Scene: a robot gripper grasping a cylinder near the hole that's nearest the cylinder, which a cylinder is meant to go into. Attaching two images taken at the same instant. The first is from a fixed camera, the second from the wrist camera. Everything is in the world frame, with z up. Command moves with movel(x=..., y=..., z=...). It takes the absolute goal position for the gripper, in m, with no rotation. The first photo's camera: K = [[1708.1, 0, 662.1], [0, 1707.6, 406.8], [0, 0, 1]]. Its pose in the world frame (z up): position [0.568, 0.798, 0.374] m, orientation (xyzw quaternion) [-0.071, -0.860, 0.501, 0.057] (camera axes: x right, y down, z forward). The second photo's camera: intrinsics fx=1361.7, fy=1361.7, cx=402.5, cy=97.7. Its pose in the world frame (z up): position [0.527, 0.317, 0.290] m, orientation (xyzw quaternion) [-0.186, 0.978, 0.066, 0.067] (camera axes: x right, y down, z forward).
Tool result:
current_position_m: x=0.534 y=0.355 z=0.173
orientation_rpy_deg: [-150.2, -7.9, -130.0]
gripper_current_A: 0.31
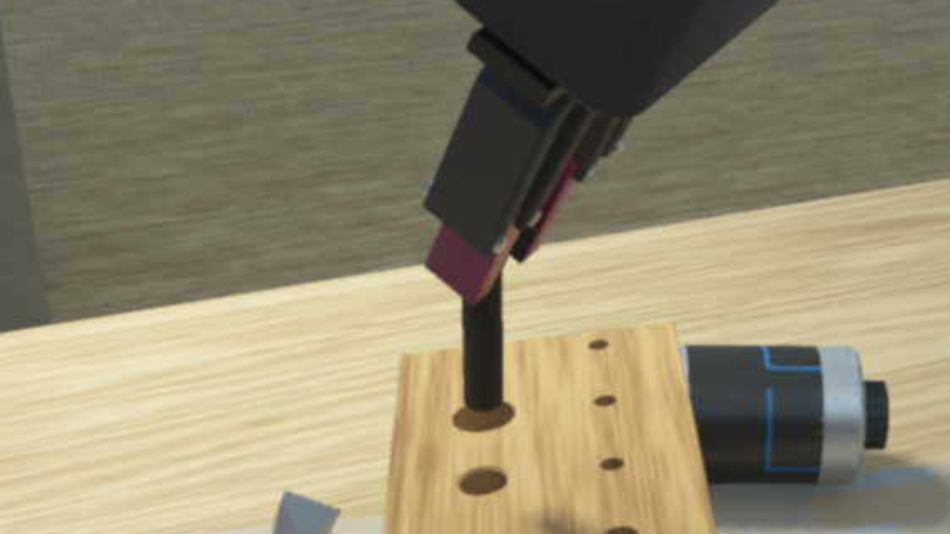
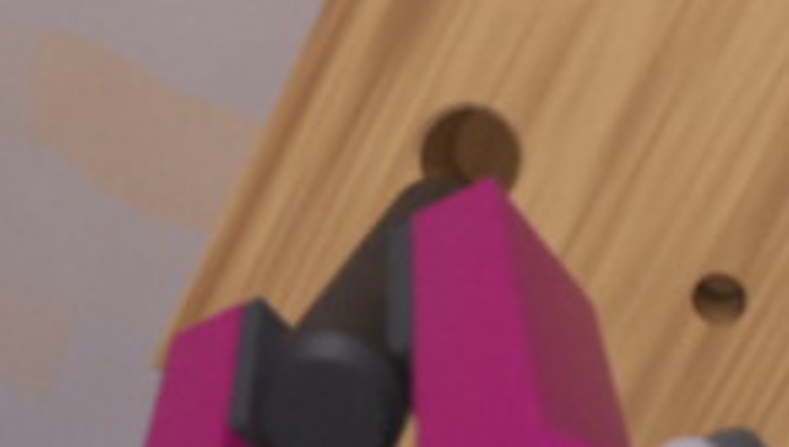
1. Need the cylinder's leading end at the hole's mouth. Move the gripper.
movel(x=0.535, y=0.352, z=0.145)
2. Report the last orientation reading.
[-150.2, -7.9, -130.0]
